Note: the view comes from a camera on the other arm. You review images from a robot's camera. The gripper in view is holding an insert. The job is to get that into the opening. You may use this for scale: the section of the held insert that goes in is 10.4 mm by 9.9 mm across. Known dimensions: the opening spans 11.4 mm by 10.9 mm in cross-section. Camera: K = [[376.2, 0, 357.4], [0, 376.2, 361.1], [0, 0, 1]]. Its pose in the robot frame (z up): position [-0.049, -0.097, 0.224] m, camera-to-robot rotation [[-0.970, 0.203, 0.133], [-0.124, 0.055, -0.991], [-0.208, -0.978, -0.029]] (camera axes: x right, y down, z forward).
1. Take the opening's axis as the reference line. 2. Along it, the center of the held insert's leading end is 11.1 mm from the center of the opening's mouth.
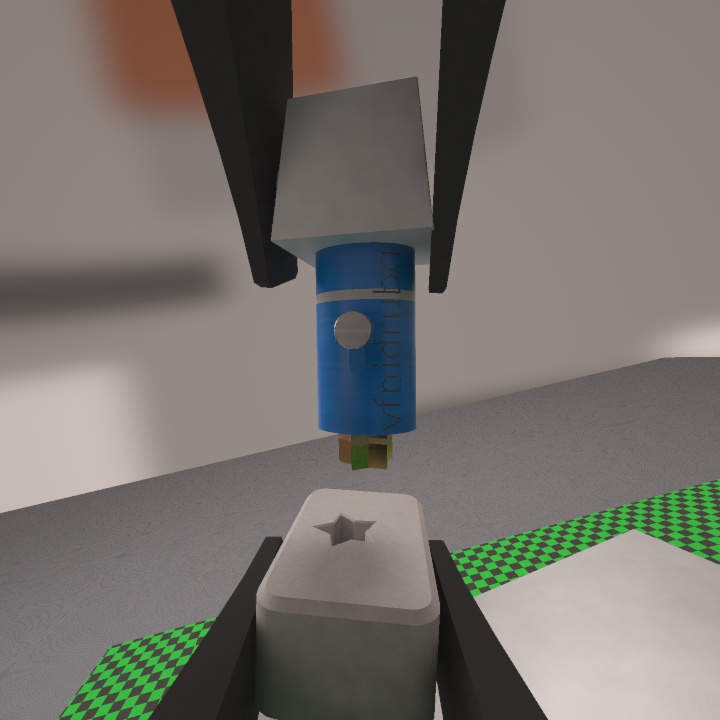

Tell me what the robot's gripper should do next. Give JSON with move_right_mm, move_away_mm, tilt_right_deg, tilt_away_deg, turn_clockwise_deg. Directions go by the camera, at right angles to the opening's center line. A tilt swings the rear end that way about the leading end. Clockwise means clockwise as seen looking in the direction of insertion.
{"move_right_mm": -3.2, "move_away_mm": -3.6, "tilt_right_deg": 3, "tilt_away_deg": -2, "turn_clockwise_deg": -8}
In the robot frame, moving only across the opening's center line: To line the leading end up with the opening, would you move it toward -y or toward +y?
+y
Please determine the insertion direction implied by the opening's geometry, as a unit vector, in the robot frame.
[0.24, 0.00, -0.97]
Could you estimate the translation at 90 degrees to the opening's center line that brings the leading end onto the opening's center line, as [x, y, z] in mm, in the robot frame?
[2.7, 3.9, 0.7]
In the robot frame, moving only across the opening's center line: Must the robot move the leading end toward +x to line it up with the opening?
Yes
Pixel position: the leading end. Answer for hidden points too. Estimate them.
[366, 463]
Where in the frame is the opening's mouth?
[347, 529]
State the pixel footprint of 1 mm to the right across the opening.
5.5
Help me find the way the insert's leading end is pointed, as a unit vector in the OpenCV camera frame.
[0.01, 1.00, 0.03]
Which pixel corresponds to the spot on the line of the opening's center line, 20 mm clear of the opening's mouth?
[350, 419]
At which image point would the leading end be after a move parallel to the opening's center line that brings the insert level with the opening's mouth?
[364, 520]
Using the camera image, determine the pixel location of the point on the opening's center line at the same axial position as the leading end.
[349, 468]
